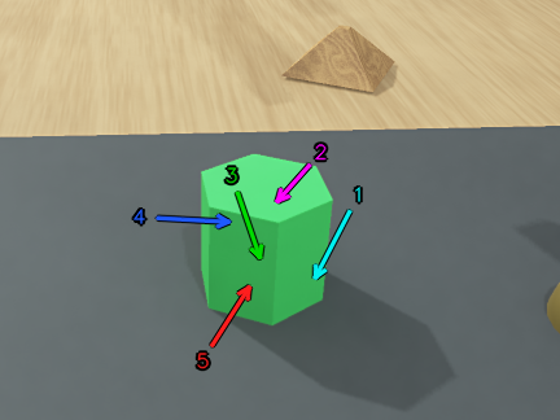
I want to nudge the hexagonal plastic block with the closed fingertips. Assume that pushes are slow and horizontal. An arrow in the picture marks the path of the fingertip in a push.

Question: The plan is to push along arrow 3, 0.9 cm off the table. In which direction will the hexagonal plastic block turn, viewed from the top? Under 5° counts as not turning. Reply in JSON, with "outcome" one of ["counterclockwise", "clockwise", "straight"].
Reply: {"outcome": "straight"}
